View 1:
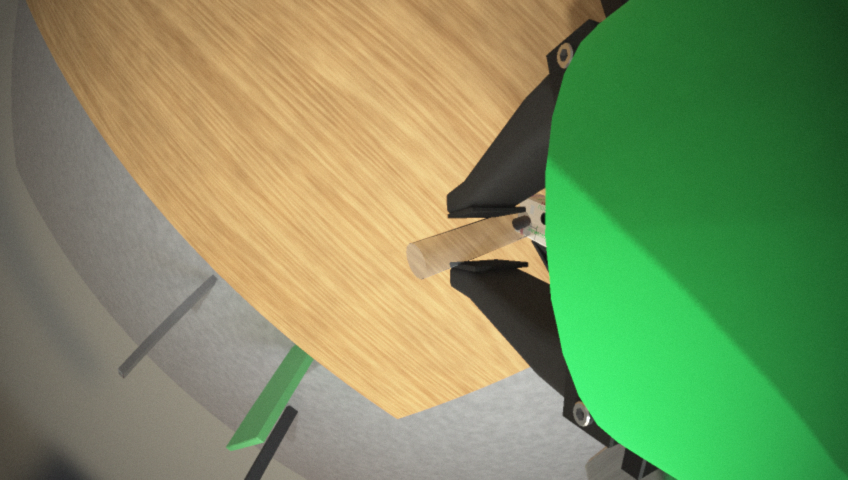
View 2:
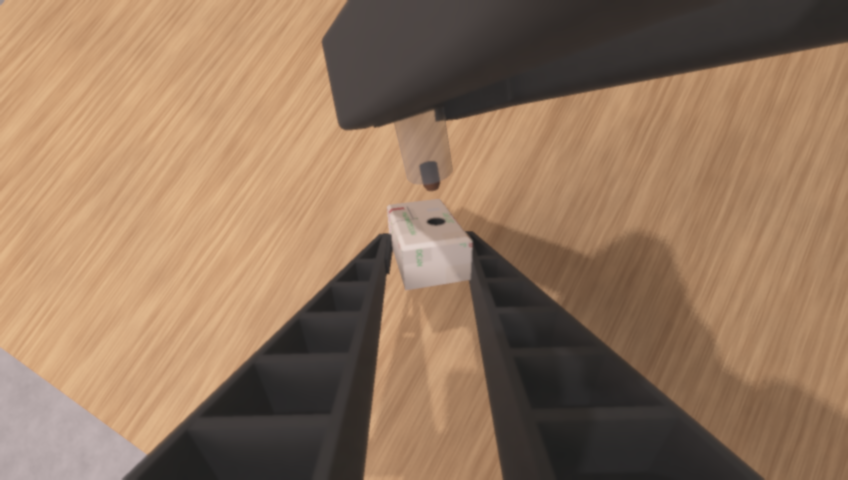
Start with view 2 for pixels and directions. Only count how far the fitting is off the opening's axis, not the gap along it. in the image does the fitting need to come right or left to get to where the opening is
right
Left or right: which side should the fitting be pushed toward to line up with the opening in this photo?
right
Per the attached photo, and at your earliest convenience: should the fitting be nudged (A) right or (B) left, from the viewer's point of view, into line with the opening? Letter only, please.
A
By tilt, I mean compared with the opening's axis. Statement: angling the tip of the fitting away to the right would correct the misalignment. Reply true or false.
false
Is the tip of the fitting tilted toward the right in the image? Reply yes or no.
yes
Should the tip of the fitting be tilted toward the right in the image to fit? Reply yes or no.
no
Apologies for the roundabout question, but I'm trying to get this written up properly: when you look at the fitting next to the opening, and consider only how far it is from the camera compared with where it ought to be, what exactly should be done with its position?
Move it closer to the camera
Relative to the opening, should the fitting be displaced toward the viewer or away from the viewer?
Toward the viewer
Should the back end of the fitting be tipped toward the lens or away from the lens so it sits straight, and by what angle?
Away from the lens, 8°
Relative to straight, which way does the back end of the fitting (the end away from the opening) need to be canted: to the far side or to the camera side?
Far side
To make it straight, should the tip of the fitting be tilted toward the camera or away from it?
The tip should be tilted 8° toward the camera.
